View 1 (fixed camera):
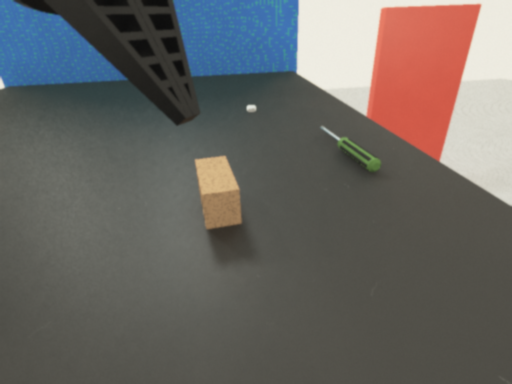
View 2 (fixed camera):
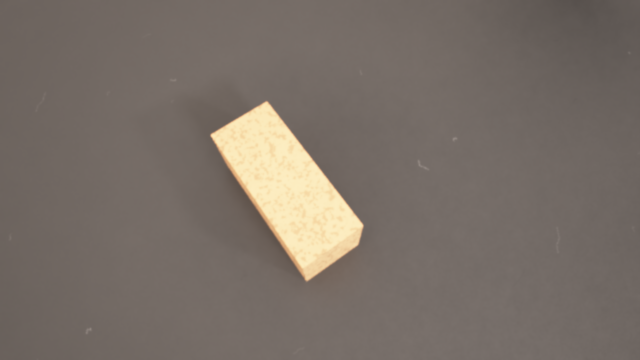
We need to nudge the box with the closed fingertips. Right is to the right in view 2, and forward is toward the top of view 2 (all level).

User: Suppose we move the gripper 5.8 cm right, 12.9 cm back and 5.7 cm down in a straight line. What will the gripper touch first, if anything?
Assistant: Nothing
